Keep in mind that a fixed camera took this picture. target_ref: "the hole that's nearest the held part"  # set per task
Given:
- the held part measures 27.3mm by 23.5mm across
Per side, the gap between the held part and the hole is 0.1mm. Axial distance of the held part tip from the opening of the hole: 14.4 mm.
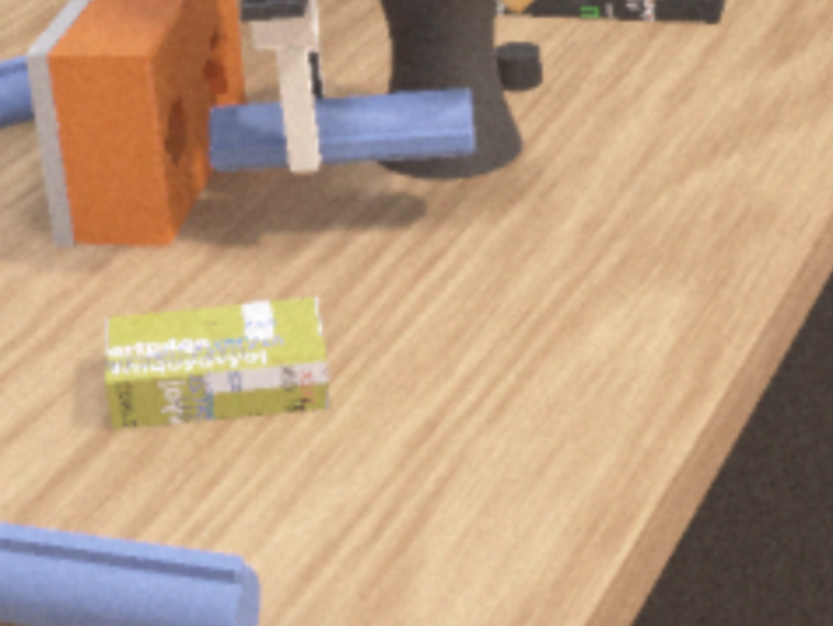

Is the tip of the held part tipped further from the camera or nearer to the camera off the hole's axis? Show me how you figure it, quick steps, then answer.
If it were straight, the held part would be seen about 74° from end-on
It's seen about 81° from end-on
Its tail end leans 81 - 74 = 7° further from the camera, so its tip points nearer to the camera
Answer: nearer

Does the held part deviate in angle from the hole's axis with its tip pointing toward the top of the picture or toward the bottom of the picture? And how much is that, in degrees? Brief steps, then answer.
Tip at [214, 139]
50 mm back along its center line: [353, 129]
If it were straight, that would be at [351, 142]
The difference has a component of 12.6 px toward the top of the picture
At about 2.84 px/mm, that's 12.6 / 2.84 = 4.4 mm
Its tail end leans asin(4.4 / 50) = 5° that way, so its tip points toward the bottom of the picture
Answer: down, 5°
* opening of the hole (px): [177, 131]
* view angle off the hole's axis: 73°
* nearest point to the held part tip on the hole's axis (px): [216, 131]
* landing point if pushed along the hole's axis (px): [175, 138]
